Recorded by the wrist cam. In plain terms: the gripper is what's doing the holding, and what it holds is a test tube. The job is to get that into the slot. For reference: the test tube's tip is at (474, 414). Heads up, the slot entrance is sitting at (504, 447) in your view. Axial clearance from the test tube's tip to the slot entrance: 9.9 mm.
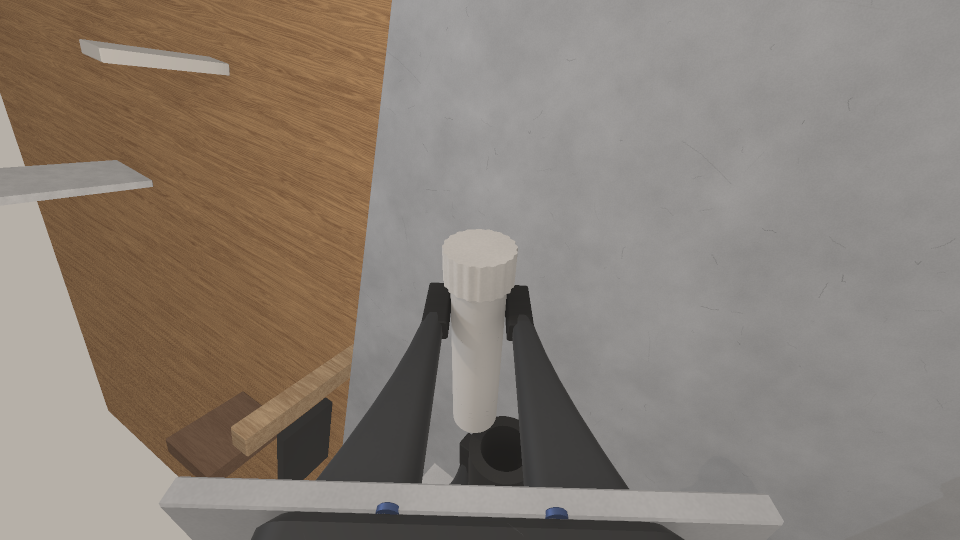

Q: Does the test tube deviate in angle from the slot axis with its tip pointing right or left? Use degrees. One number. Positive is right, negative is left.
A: 0.0

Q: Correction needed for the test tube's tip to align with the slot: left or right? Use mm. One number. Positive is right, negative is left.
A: 15.9

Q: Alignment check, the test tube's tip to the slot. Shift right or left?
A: Right

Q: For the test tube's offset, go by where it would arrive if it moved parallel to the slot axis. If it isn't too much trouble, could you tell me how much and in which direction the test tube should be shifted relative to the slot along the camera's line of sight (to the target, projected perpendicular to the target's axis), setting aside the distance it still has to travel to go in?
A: 9.9 mm toward the camera

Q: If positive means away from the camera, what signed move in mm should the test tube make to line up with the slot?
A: -9.9 mm
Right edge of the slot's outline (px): (528, 449)
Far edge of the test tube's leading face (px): (476, 398)
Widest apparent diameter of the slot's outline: 49 px
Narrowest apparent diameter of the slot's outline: 45 px
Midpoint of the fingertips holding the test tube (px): (478, 291)
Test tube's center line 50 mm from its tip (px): (477, 342)
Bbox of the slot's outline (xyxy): [480, 425, 528, 471]
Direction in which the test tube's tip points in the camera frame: [-0.03, 0.83, 0.56]
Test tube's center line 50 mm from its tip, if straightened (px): (477, 341)
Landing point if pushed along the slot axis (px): (474, 426)
